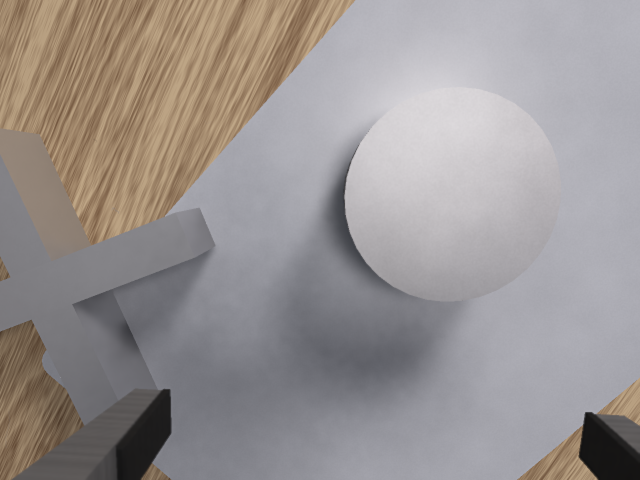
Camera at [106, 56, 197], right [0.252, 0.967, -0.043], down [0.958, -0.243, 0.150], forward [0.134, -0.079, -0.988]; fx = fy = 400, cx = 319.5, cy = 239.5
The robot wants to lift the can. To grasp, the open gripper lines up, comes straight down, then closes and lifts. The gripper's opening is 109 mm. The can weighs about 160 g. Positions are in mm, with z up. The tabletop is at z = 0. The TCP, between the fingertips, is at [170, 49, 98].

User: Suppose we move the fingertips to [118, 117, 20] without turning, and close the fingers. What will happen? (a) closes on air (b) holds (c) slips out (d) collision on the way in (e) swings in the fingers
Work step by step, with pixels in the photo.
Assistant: Open fingertips: [355, 168] and [613, 176]
Their height above the table: 20 mm
Way in: a finger hits the can at [353, 156].
Answer: d
